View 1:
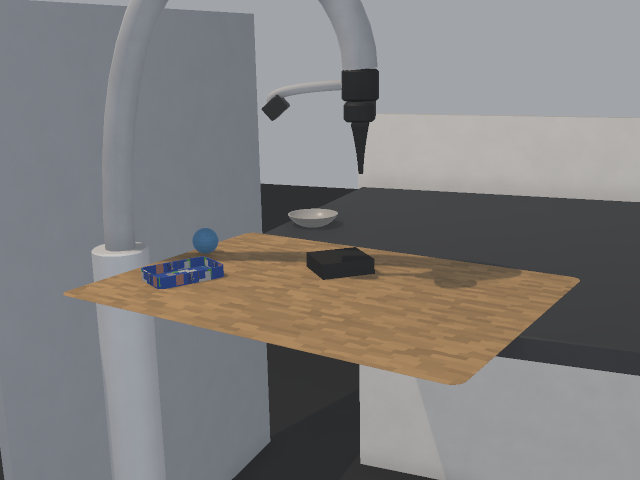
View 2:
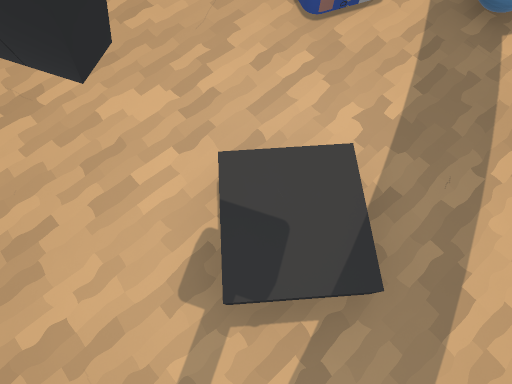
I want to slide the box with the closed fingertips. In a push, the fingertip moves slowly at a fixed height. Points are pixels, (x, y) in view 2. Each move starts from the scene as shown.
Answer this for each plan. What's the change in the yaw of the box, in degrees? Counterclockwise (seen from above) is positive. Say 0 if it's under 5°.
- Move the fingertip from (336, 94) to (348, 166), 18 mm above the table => -11
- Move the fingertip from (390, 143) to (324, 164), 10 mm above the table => 13
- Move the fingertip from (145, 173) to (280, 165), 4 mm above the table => -38
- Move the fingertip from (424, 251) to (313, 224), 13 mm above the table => 0
